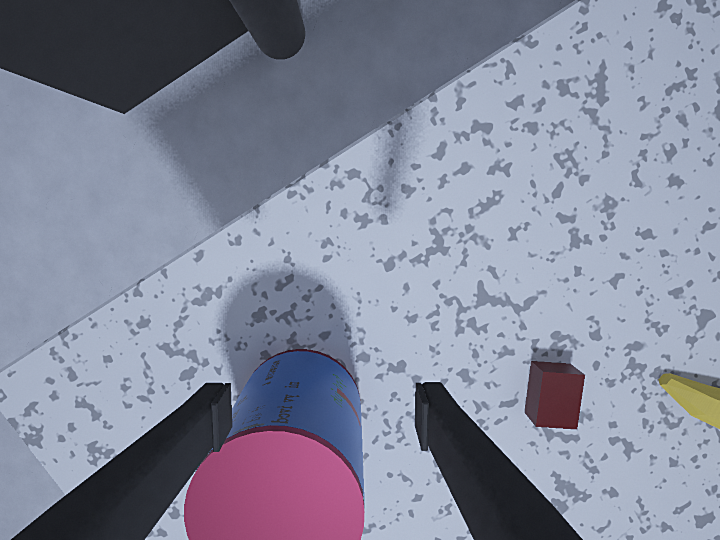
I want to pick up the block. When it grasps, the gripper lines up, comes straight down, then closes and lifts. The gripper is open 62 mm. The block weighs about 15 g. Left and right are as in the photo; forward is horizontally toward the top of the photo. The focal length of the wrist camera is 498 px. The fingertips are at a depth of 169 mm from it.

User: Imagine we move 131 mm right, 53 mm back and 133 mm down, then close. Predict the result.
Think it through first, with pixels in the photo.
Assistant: Open fingertips: (498, 397) and (597, 397)
Their height above the table: 4 mm
Way in: clear.
The fingers overlap it by 16 mm from their tips.
Width at the pads: 25 mm
Once gripped, the pads press on it head-on.
Weight: about 15 g
Center of mass: (553, 394), 4 mm horizontally from the middle of where it's gripped
The pads can hold that.
Answer: It's held firmly, and lifts cleanly.
